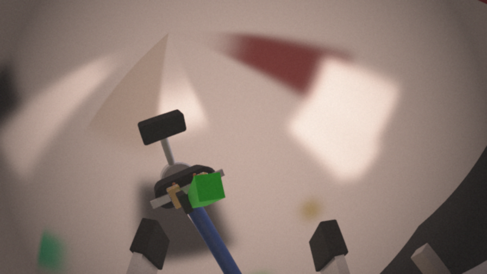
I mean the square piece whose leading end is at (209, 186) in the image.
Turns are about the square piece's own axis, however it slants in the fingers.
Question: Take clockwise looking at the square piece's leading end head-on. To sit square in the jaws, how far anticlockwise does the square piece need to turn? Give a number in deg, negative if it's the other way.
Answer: 17
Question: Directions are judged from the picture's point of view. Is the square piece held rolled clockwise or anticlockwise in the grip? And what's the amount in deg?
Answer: Clockwise, 17°
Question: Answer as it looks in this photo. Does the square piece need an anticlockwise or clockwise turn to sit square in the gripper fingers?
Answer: Anticlockwise
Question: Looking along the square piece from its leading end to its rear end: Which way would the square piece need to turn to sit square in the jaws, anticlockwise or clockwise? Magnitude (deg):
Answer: Anticlockwise, 17°
